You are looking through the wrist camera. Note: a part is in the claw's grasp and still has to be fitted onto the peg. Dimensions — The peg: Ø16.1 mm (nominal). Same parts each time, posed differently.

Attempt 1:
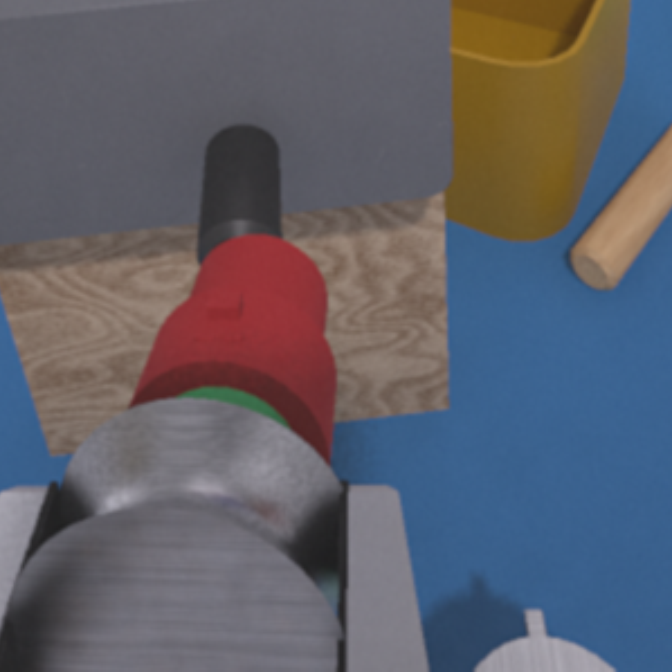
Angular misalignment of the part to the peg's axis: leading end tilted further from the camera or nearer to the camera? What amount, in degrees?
Further, 12 deg
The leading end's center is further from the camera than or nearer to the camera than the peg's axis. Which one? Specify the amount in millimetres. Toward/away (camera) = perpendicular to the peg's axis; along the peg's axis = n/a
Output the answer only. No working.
Nearer, 0.2 mm
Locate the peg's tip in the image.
(239, 262)

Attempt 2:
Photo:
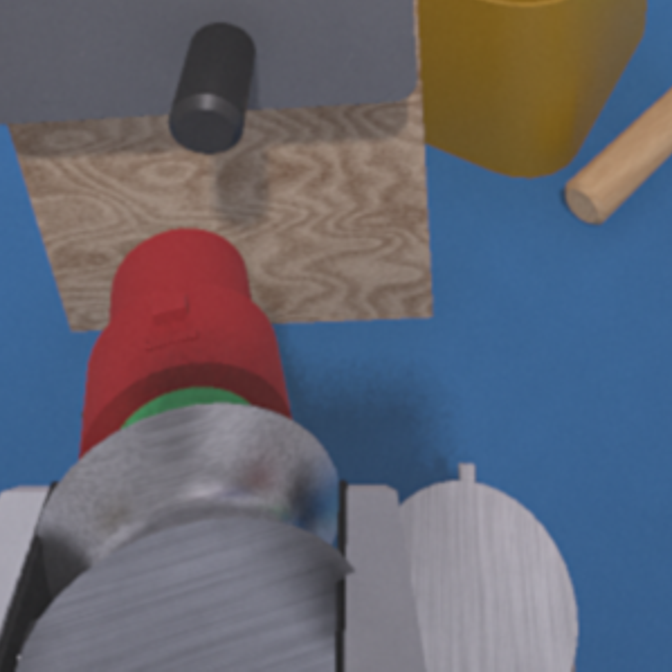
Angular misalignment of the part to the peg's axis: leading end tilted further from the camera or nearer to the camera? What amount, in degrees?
Further, 13 deg
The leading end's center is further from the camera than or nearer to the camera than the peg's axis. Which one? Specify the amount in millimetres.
Further, 5.9 mm
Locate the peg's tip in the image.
(204, 131)

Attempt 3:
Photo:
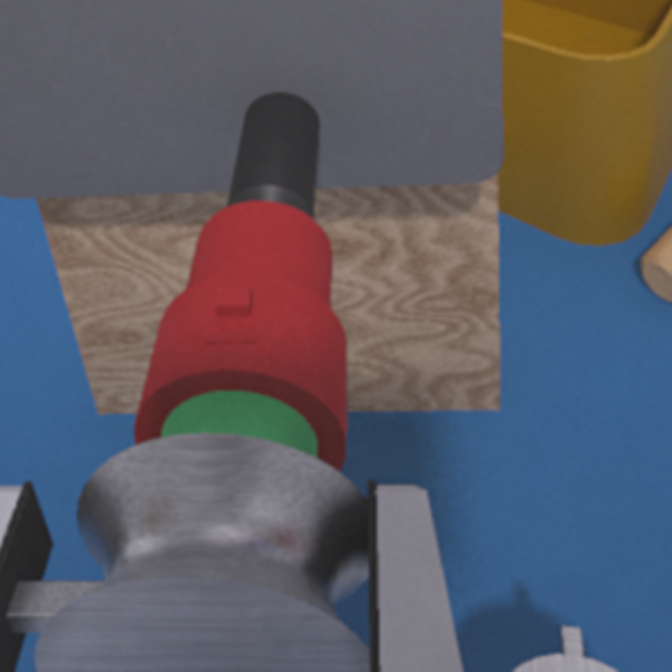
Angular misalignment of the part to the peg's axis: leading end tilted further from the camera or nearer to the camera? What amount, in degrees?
0 deg
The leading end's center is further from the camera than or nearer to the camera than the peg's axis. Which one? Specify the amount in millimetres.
Nearer, 0.1 mm
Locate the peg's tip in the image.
(268, 229)

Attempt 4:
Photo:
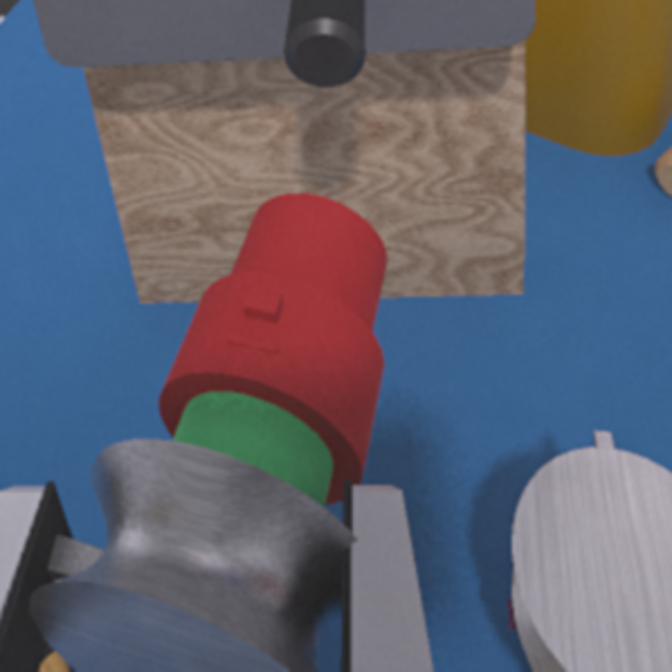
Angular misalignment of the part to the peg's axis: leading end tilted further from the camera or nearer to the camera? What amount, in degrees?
Nearer, 7 deg
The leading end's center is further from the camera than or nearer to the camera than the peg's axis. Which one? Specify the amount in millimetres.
Further, 16.4 mm
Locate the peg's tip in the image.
(324, 60)

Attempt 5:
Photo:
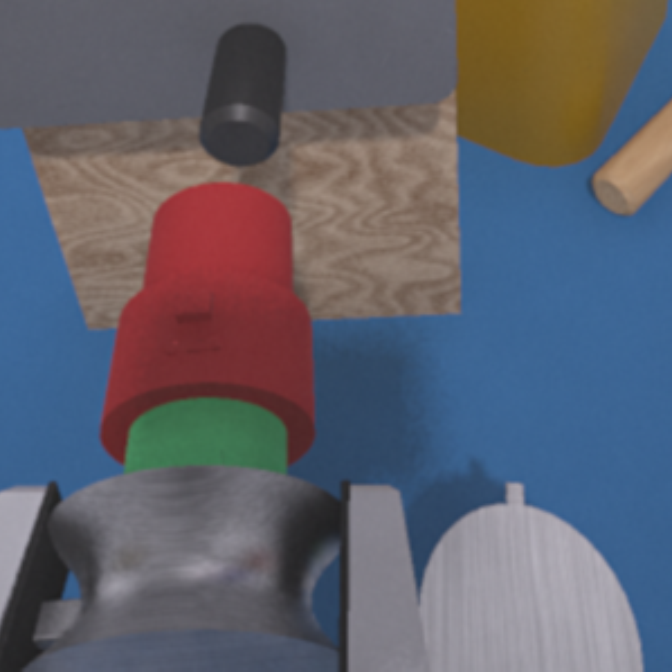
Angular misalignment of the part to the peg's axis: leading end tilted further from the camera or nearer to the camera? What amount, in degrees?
Nearer, 6 deg
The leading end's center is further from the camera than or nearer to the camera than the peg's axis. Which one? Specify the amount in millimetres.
Nearer, 2.3 mm
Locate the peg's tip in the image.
(238, 144)

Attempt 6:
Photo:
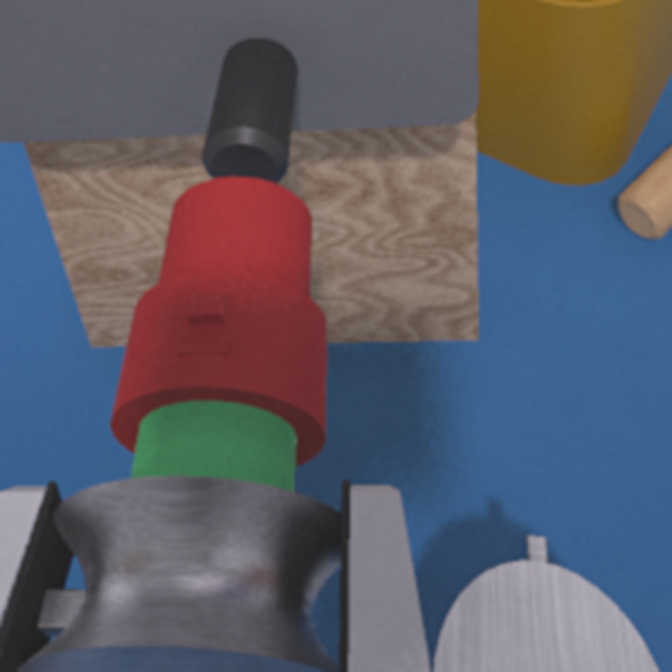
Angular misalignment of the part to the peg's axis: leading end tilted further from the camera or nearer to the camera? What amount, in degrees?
Nearer, 9 deg
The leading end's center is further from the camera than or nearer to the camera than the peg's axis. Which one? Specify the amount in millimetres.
Nearer, 1.5 mm
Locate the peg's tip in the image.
(243, 169)
